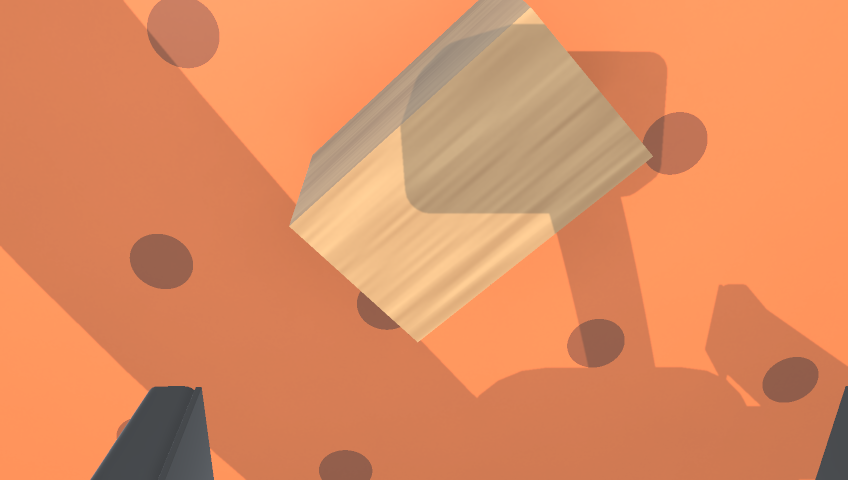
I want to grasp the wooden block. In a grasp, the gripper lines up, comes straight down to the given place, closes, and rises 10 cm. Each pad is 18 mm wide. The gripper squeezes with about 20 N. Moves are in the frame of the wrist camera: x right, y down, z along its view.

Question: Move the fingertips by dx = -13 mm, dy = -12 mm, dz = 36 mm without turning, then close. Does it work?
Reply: No.

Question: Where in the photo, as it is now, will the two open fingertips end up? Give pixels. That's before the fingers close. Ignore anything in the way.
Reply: [195, 323] and [657, 323]

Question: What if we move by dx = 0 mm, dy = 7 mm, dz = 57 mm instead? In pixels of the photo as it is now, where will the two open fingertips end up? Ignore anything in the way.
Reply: [286, 401] and [684, 400]

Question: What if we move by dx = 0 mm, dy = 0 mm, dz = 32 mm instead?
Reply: [261, 391] and [732, 390]
